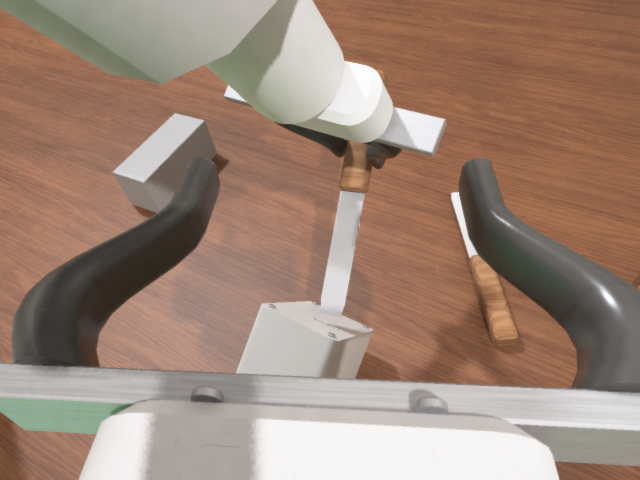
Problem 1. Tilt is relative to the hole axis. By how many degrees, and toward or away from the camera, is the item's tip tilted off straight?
3 degrees, toward the camera.
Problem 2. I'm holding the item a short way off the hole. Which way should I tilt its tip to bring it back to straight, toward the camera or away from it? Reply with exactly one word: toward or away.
away
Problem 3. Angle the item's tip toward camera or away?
away
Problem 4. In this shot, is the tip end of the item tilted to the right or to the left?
It's tilted to the right.
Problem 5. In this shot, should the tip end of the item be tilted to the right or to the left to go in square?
It should be tilted to the left.
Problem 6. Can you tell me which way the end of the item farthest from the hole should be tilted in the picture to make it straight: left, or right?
Right
